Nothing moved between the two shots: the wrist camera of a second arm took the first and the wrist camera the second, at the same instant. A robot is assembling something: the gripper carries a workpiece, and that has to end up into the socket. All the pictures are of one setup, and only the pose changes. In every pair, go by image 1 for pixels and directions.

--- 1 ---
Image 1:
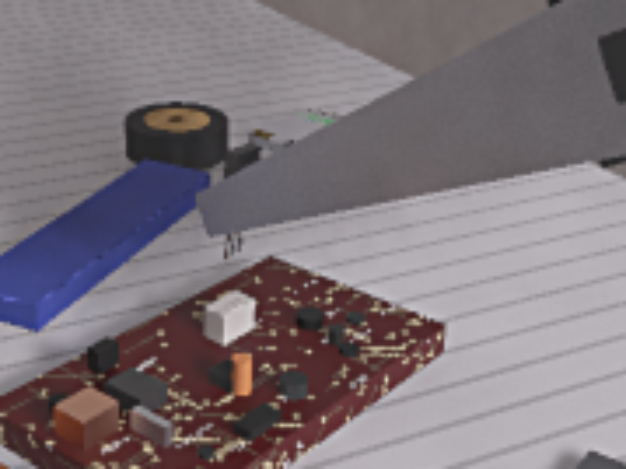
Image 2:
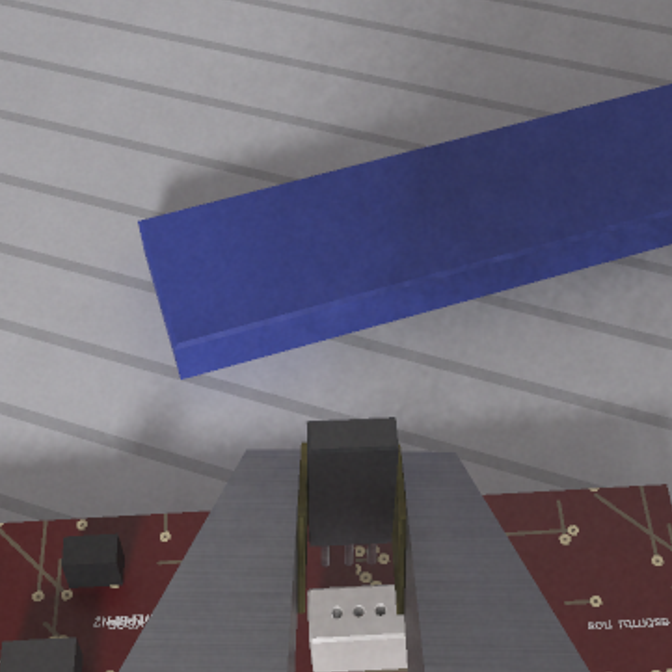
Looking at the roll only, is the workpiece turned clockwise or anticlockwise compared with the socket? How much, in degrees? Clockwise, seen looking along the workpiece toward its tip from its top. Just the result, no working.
Anticlockwise, 1°
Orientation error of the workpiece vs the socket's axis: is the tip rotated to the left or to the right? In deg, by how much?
Left, 4°
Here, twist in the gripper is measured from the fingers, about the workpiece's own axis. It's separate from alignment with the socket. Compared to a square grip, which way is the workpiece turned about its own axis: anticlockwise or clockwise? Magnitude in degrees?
Anticlockwise, 4°
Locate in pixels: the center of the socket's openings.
(230, 302)
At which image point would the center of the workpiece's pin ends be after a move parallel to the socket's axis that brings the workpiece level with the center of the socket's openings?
(231, 304)
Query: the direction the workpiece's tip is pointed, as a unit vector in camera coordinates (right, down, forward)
[-0.09, 0.88, 0.47]

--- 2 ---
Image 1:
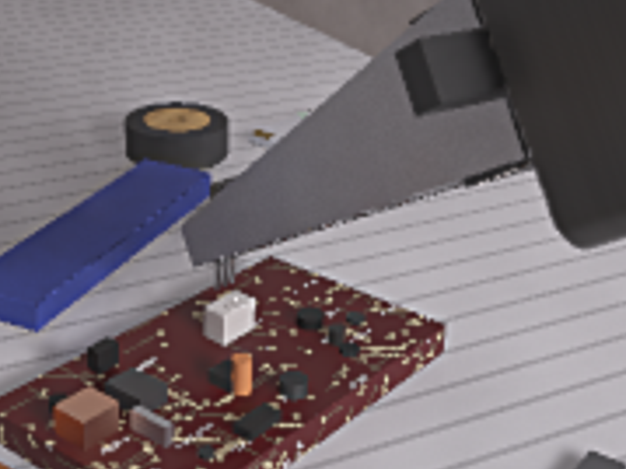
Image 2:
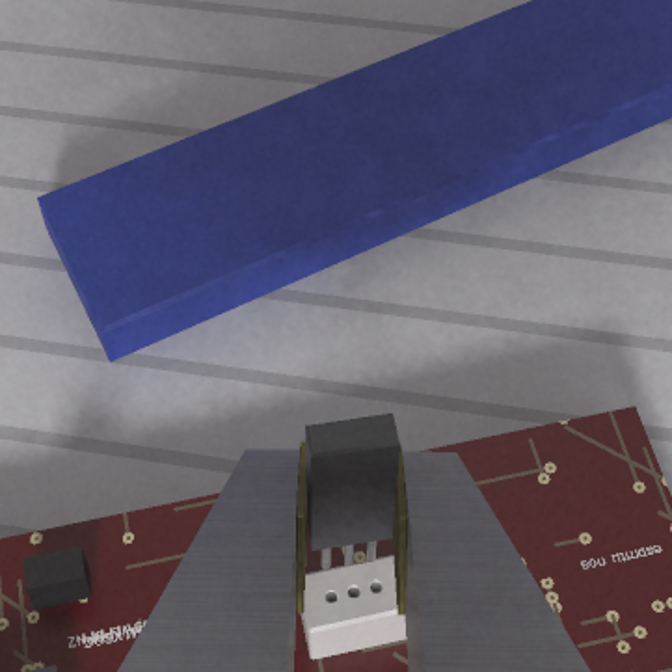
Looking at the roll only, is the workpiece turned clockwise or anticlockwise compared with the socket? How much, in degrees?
Clockwise, 2°
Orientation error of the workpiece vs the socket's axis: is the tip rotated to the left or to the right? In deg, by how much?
0°
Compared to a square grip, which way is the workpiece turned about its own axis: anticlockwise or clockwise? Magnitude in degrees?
Anticlockwise, 10°
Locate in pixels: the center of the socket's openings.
(230, 302)
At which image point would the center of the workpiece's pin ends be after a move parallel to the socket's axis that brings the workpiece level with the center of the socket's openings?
(224, 300)
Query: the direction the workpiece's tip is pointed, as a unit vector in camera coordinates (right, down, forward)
[-0.02, 0.90, 0.43]

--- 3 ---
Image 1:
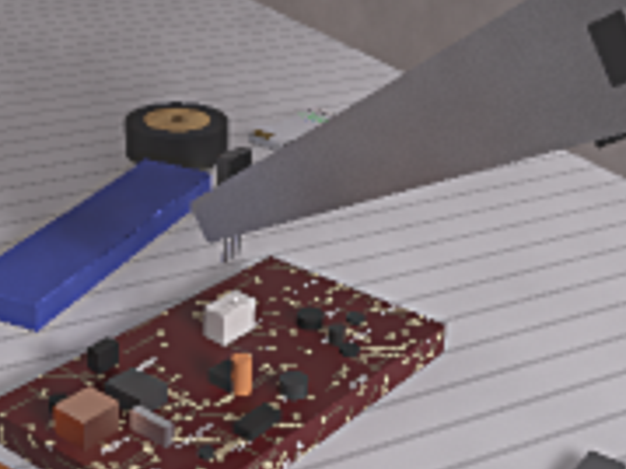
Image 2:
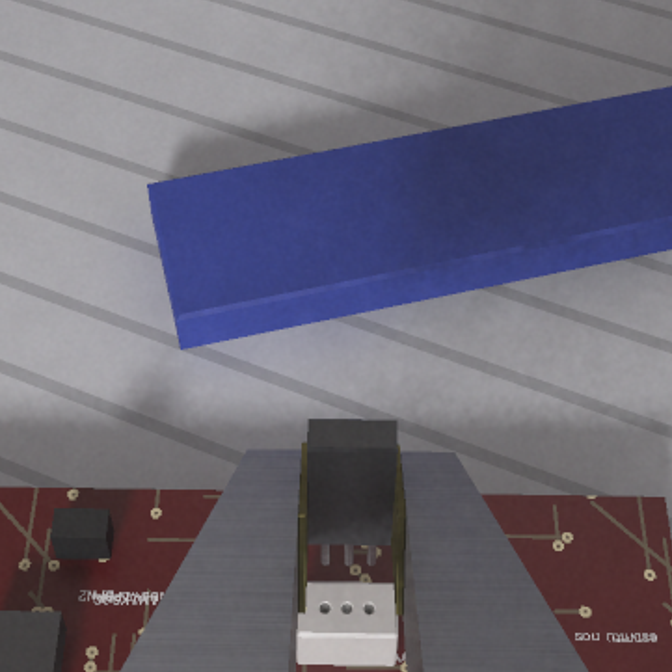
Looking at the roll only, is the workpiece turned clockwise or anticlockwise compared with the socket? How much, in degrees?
0°
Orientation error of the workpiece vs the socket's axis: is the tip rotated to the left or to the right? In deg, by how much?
0°
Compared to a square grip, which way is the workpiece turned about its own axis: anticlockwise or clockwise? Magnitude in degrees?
0°
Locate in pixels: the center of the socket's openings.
(230, 302)
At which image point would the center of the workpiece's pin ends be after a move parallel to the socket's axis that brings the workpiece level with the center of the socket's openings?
(230, 302)
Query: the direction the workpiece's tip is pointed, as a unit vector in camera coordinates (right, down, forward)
[-0.02, 0.88, 0.47]
